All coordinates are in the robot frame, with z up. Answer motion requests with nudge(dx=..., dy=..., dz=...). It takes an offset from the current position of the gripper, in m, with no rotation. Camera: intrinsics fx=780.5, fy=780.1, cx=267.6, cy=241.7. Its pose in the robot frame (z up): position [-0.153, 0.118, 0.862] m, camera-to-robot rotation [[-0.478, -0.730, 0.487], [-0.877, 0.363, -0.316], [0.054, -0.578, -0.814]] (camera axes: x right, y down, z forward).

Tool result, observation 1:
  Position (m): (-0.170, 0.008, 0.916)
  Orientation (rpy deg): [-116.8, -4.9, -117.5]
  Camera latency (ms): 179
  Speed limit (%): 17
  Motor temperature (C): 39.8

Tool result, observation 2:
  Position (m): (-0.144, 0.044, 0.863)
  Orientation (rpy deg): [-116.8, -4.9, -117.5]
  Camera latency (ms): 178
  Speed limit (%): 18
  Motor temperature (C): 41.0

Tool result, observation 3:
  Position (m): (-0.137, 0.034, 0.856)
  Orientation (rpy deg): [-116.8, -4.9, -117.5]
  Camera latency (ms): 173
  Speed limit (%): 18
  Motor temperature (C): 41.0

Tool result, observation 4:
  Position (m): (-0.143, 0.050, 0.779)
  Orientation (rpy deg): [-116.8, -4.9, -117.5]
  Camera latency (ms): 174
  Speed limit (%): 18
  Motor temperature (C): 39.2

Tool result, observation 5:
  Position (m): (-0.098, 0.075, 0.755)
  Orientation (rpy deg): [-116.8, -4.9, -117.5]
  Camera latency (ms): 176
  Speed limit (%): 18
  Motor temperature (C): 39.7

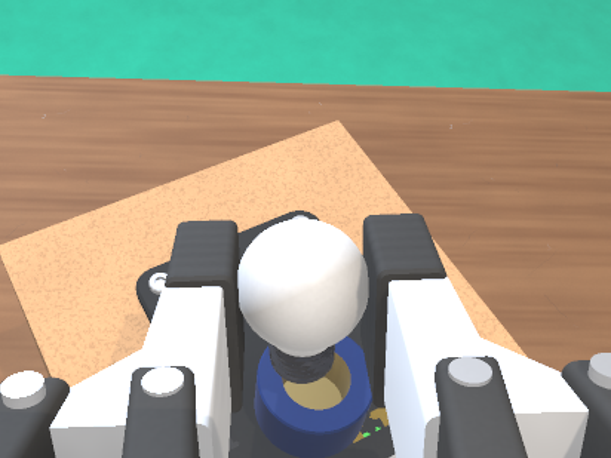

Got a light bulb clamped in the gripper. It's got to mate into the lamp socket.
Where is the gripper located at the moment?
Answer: (-0.098, 0.075, 0.755)
